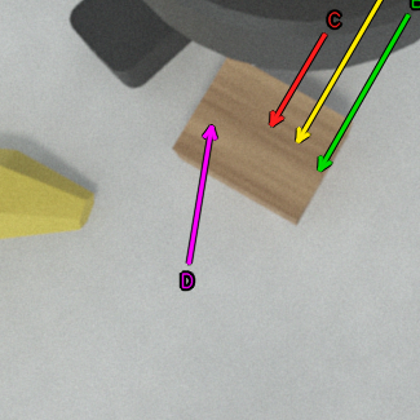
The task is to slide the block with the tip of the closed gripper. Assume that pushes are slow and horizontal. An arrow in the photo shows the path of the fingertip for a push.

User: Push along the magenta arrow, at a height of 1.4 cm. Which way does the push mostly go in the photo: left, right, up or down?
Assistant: up

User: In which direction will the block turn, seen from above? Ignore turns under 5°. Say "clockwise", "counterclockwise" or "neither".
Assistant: clockwise
